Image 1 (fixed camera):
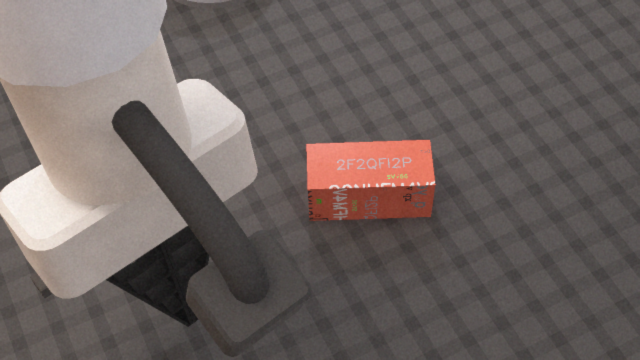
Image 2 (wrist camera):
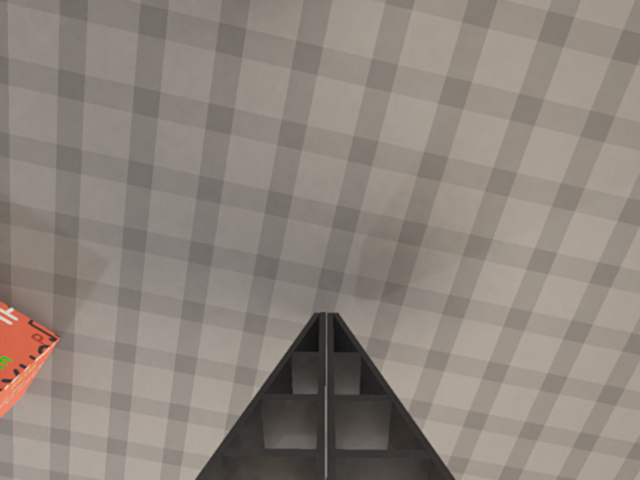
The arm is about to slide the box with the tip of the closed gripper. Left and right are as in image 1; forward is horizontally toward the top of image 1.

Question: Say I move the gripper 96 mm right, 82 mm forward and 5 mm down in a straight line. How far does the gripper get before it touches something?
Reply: About 76 mm
